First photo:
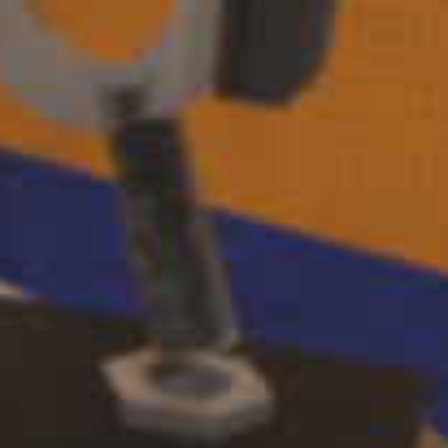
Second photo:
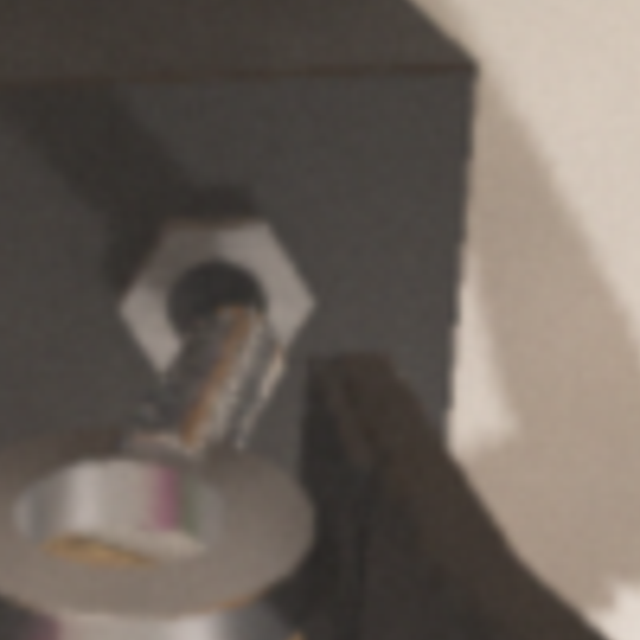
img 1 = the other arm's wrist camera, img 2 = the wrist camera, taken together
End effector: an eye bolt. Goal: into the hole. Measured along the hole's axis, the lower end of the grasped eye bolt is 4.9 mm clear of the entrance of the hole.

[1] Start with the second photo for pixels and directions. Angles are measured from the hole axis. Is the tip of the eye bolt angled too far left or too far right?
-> Too far right
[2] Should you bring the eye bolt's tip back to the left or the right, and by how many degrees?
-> The left, 19°
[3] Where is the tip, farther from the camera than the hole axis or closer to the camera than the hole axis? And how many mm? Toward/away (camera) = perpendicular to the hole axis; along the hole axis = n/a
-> Farther, 2.8 mm
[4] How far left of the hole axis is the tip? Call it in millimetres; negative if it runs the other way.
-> -0.6
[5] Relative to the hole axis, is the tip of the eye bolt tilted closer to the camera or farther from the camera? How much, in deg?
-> Farther, 8 deg
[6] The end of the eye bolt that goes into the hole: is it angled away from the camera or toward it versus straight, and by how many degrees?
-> Away from the camera, 8°
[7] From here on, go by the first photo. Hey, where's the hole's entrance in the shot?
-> (186, 379)
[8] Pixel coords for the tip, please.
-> (197, 348)
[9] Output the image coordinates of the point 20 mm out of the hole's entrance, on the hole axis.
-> (204, 210)
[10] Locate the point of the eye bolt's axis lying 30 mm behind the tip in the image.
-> (131, 84)
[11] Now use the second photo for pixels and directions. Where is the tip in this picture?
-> (236, 348)
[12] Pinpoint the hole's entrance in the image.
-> (216, 307)
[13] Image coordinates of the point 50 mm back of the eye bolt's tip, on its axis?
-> (88, 602)
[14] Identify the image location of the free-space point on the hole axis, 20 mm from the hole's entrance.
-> (243, 394)
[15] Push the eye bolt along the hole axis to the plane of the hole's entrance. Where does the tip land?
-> (229, 328)
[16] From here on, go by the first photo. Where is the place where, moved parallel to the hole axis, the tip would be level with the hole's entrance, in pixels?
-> (193, 389)
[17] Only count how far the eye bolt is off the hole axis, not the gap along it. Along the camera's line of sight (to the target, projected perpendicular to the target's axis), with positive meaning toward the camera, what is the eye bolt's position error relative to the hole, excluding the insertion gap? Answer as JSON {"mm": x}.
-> {"mm": 2.7}
